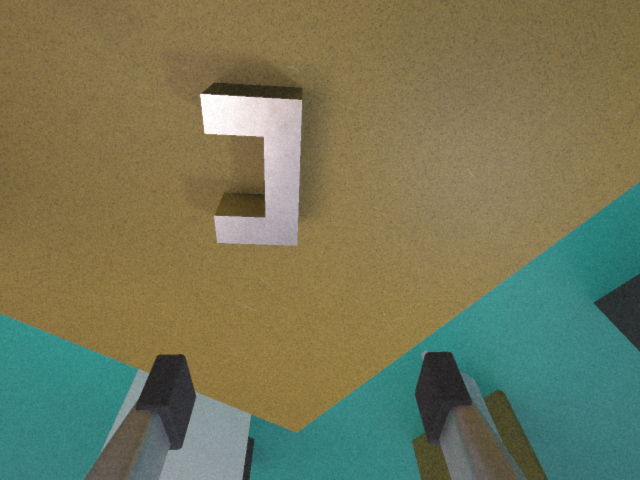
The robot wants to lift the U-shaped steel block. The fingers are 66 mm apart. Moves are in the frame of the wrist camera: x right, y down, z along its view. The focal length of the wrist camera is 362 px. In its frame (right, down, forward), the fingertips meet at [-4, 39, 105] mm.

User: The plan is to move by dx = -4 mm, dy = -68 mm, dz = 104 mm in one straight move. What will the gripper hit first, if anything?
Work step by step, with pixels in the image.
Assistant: Path of the gripper's tip: [306, 374] to [306, 190]
Height above the table: 158 mm to 34 mm
Nothing is in the way.
Answer: Nothing
